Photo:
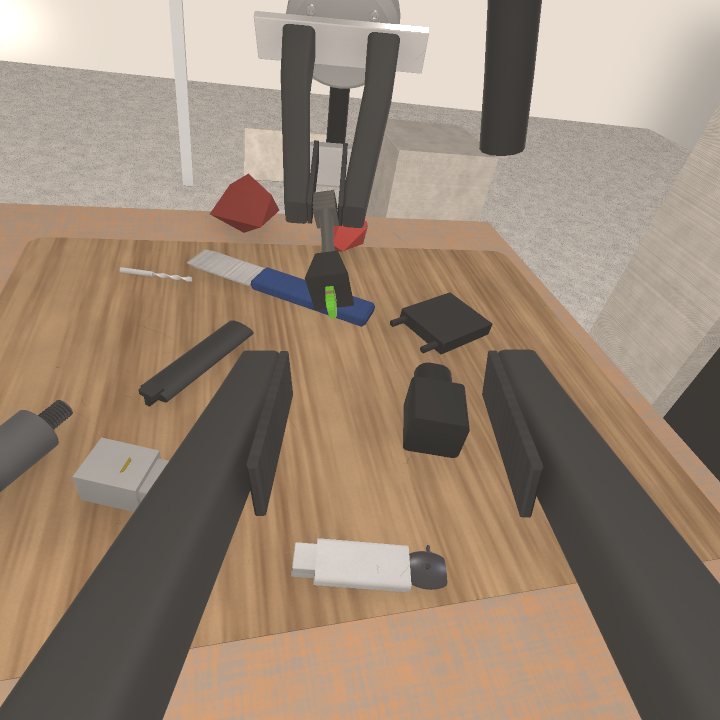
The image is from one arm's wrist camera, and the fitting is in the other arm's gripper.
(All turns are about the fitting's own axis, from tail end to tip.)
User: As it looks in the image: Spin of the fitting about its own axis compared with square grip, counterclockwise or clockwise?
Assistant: counterclockwise

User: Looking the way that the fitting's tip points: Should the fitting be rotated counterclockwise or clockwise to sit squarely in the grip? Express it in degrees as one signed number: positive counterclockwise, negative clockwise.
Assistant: +10
